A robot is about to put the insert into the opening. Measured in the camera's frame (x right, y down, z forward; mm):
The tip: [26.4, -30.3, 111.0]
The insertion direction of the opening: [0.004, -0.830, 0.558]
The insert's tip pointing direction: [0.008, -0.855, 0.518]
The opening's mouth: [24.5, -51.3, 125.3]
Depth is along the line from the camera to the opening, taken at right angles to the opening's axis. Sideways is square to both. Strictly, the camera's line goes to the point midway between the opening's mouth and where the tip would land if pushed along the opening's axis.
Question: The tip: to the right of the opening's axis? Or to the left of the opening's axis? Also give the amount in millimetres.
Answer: 1.9 mm right
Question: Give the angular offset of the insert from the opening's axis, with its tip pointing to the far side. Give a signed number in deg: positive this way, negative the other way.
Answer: -3
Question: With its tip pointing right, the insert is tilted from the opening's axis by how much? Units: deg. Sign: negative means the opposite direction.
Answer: +1
